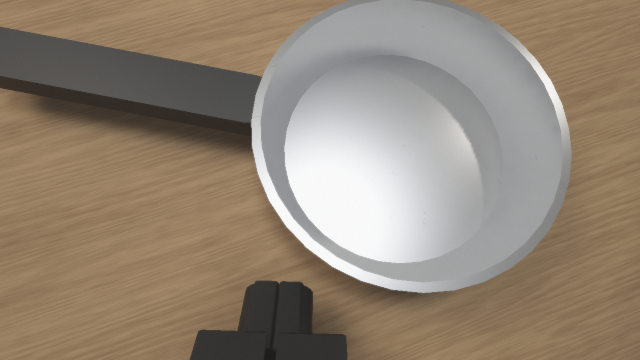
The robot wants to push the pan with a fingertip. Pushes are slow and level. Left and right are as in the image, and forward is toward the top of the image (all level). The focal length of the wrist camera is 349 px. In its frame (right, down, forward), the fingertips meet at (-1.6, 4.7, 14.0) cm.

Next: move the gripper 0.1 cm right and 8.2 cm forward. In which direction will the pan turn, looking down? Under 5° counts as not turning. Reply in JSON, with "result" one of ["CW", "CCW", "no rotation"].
{"result": "CW"}

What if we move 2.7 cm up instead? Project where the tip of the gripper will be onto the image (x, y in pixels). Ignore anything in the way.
(273, 303)

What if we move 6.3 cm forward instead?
(283, 150)

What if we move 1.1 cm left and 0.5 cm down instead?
(252, 297)
